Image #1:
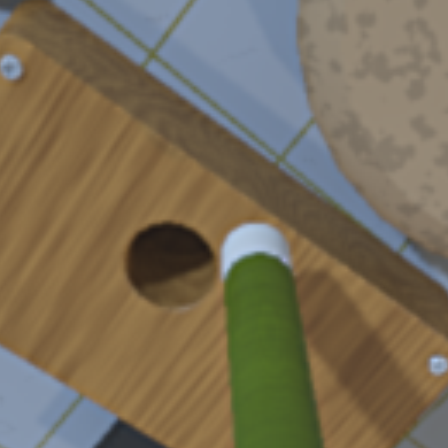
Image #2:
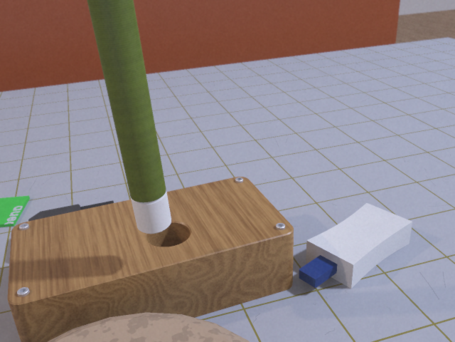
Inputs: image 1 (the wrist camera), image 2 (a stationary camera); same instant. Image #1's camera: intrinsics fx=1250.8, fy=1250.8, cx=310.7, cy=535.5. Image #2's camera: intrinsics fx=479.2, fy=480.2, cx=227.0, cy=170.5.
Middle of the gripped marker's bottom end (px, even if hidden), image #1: (255, 253)
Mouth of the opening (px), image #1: (170, 267)
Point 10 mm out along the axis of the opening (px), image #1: (165, 288)
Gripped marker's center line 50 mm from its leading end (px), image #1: (271, 382)
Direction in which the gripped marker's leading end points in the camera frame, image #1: [-0.08, -0.58, 0.81]
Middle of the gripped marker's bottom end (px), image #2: (154, 224)
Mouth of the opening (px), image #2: (168, 233)
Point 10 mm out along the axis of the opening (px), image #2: (165, 213)
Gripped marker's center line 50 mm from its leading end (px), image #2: (129, 96)
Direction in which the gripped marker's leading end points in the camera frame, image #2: [0.08, 0.86, 0.51]
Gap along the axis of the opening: 18 mm
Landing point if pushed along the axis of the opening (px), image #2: (159, 264)
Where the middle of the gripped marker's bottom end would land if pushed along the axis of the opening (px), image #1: (258, 217)

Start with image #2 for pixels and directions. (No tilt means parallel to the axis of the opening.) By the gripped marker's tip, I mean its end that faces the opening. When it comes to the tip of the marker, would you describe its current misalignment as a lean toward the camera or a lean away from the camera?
Away

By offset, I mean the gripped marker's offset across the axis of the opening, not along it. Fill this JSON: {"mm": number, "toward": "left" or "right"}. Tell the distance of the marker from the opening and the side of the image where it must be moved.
{"mm": 5, "toward": "right"}

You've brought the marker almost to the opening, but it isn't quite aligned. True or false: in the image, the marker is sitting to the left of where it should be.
True

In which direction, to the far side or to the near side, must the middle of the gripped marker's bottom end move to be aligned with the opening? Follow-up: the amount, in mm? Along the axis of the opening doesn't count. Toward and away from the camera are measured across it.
Far side, 20 mm

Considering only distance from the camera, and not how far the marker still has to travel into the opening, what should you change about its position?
Move it farther from the camera

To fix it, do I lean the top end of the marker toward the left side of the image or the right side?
Right side

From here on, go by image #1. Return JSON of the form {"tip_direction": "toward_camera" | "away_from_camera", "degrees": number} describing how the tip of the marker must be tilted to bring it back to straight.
{"tip_direction": "toward_camera", "degrees": 2}

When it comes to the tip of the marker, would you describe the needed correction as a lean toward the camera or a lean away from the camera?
Toward
